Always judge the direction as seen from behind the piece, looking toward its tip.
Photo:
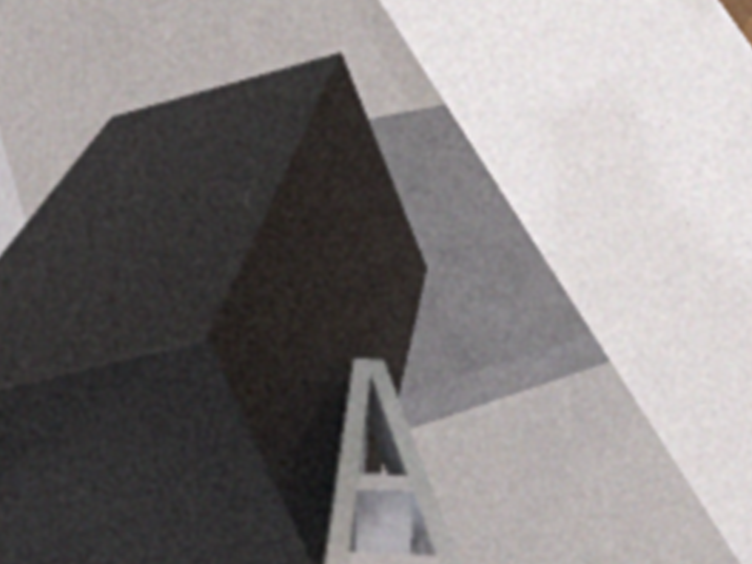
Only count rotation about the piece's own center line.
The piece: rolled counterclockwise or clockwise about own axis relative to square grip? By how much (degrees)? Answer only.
Counterclockwise, 21 degrees
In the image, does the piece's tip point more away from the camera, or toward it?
Away
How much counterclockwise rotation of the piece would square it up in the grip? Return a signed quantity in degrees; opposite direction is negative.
-21
